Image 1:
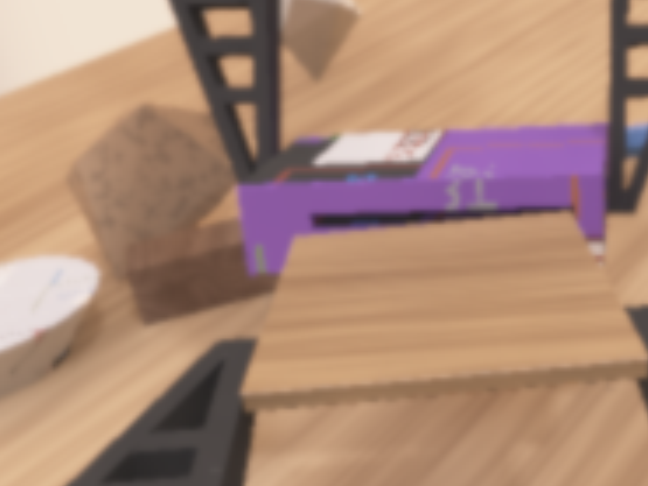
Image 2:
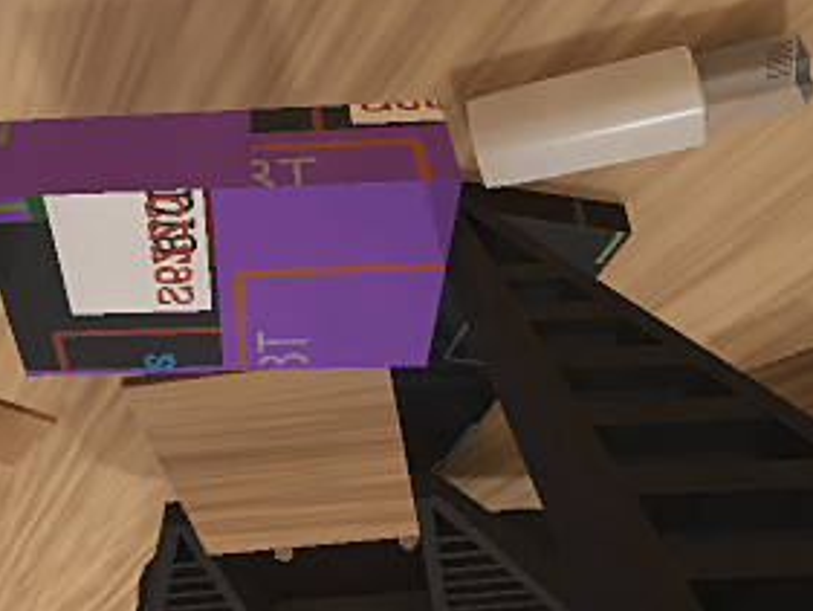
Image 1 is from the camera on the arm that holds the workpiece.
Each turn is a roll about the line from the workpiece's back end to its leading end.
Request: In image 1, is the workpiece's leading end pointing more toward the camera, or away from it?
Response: Away

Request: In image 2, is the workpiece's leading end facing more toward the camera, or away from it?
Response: Toward

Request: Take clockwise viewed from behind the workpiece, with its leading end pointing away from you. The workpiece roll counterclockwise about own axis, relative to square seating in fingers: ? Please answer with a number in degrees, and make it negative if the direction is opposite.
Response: 0
